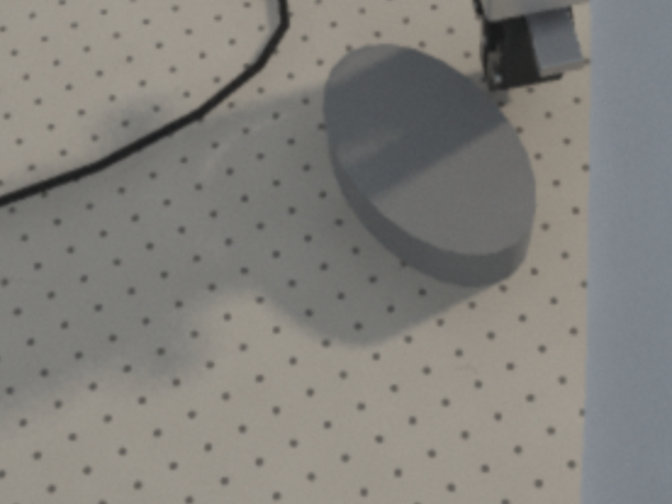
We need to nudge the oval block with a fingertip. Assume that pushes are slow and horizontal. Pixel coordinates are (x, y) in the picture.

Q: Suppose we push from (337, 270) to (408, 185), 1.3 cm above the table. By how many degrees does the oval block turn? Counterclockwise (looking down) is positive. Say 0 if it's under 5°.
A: 0
